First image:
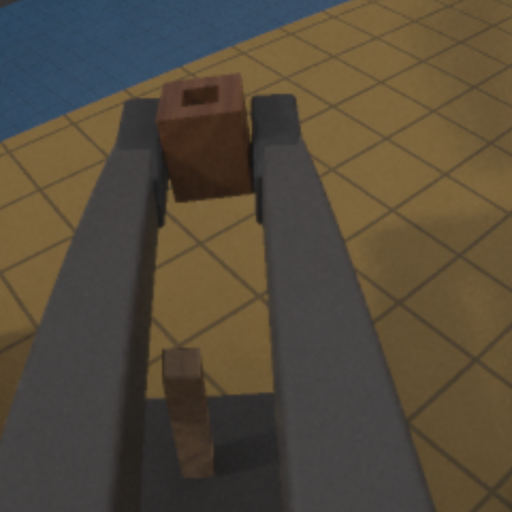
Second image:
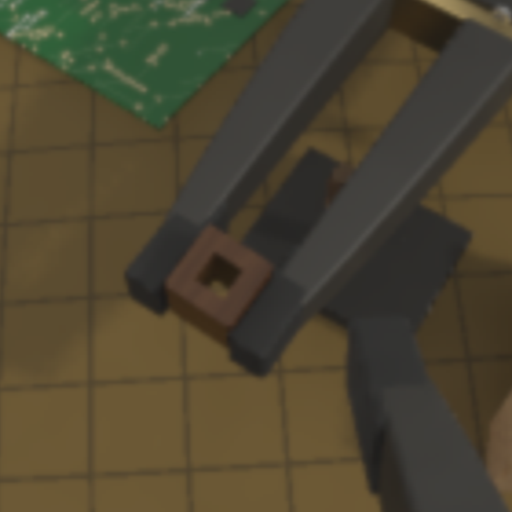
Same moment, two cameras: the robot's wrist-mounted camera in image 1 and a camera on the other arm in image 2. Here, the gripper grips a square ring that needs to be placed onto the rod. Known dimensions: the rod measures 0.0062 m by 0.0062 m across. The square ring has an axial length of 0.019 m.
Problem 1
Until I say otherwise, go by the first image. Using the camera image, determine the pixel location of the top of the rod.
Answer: (180, 361)
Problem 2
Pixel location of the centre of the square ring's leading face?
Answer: (215, 177)
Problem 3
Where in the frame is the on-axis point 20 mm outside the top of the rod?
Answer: (167, 277)
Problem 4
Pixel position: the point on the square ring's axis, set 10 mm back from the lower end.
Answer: (207, 135)
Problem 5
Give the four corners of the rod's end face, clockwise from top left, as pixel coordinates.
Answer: (162, 347), (199, 345), (200, 376), (161, 378)
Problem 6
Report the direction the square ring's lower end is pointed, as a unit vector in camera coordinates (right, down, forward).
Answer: [0.11, 0.86, 0.50]
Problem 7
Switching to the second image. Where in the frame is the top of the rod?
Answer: (346, 174)
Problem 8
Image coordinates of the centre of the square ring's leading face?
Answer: (219, 302)
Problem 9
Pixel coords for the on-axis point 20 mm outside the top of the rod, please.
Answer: (352, 125)
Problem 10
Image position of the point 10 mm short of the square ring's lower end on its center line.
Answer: (219, 288)
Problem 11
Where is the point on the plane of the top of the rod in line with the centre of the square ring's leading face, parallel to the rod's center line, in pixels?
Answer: (219, 305)
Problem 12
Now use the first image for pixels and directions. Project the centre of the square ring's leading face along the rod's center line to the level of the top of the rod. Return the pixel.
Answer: (215, 183)
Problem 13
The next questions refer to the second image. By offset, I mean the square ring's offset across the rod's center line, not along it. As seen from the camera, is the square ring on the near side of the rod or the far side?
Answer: near
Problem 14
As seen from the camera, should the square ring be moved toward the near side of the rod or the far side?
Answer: far
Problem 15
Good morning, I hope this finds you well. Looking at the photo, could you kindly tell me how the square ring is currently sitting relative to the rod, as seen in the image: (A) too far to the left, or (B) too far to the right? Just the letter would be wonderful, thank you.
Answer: A
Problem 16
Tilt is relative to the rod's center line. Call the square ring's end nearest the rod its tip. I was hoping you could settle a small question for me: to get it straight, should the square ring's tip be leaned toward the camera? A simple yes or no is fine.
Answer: Yes
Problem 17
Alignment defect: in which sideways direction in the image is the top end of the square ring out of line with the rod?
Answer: Right
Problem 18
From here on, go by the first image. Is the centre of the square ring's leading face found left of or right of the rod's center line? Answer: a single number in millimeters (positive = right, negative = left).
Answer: 9.4
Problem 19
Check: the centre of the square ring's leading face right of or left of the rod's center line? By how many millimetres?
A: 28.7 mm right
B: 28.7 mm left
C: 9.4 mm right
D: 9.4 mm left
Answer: C
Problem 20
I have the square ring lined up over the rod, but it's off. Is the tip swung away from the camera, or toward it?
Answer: Toward the camera.
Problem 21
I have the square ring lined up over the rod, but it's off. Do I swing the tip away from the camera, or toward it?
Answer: Away from the camera.
